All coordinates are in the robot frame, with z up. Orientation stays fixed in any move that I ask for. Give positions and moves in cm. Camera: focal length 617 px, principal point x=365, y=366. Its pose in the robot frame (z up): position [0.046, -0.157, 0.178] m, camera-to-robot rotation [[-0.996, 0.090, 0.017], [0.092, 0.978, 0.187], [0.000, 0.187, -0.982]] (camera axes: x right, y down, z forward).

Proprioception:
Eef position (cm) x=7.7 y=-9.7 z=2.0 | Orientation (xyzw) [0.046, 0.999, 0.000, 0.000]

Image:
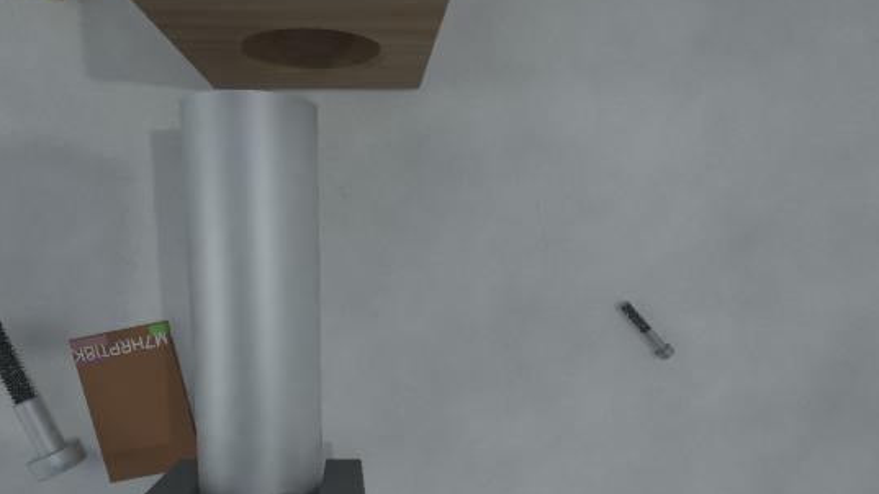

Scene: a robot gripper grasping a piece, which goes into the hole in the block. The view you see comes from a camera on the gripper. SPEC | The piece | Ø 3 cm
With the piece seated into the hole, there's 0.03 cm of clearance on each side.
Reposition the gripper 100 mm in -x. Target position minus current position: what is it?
x=-10.0 y=0.0 z=0.0
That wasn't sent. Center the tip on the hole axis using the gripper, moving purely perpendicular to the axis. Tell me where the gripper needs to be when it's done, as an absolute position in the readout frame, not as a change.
x=6.3 y=-9.6 z=1.9
